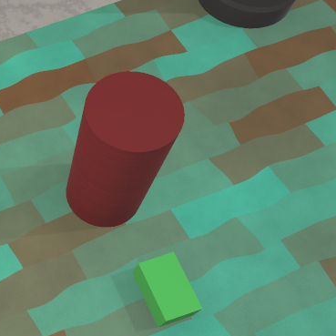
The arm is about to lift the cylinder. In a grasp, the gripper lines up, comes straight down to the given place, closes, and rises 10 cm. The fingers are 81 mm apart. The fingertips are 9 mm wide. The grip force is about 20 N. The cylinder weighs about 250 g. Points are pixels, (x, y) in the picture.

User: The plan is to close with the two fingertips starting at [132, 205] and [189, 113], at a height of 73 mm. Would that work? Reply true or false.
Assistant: false
